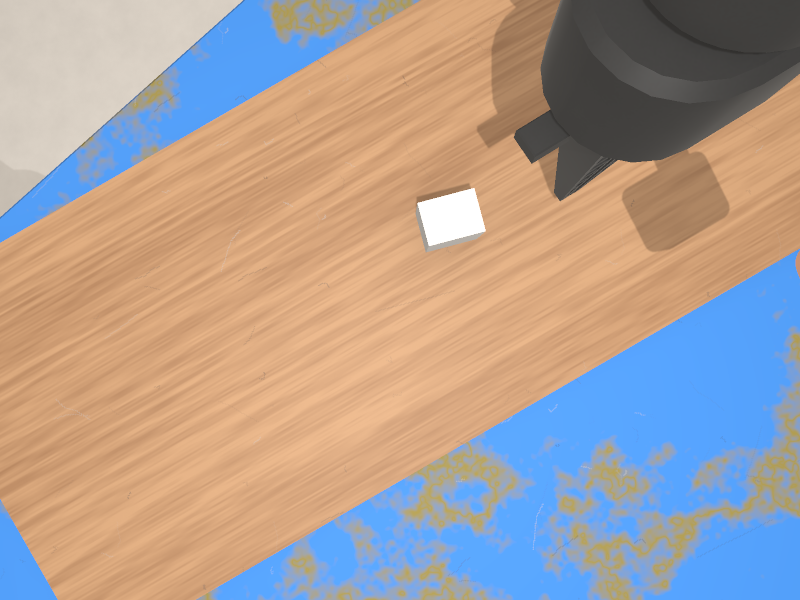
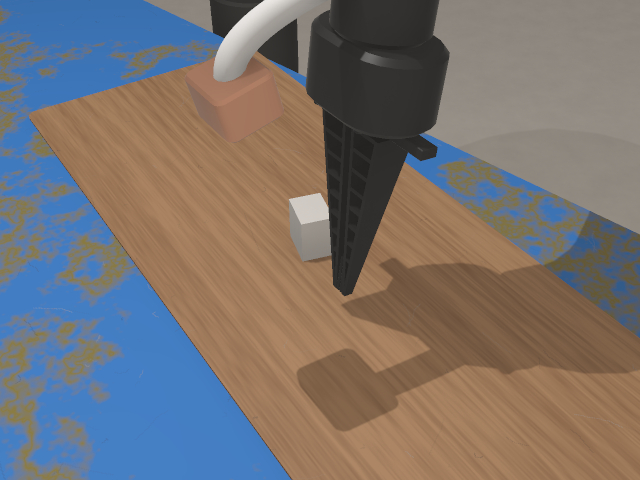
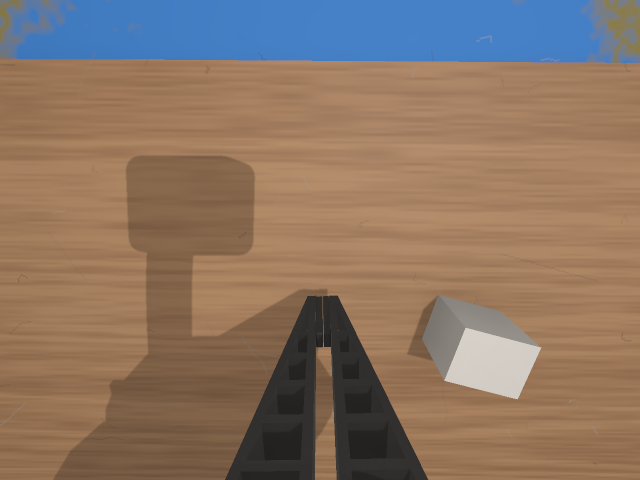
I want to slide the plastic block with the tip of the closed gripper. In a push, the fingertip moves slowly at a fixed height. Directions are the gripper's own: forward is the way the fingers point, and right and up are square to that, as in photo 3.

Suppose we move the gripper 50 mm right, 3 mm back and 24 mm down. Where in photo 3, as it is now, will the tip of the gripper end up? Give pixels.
(448, 357)

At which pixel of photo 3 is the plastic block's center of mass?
(475, 342)

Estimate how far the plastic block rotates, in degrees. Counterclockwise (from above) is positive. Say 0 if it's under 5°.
36

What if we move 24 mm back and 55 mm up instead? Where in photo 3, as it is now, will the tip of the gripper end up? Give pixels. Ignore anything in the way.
(320, 171)
